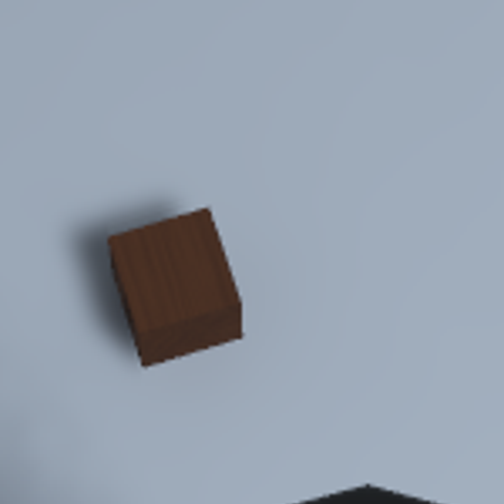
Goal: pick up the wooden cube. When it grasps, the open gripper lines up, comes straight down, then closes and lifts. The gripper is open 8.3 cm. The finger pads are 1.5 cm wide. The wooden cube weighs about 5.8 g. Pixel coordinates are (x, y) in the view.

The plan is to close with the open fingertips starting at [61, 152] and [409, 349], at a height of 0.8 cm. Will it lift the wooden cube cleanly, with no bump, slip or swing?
No
